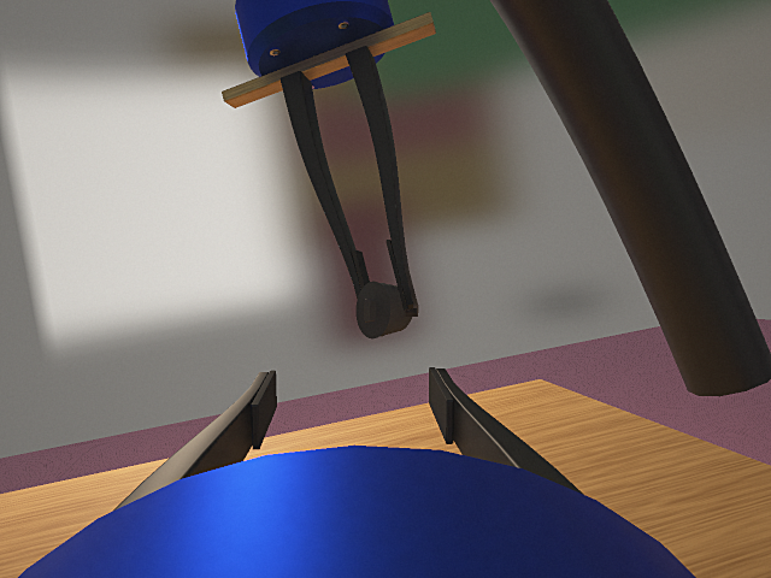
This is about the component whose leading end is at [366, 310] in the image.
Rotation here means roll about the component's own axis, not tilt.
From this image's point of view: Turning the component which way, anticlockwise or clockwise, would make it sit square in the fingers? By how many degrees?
16.6° anticlockwise
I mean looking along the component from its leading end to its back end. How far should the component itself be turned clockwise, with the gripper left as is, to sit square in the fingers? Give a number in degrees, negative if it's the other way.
-16.6
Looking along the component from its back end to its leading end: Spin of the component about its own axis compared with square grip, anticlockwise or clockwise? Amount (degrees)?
16.6° anticlockwise
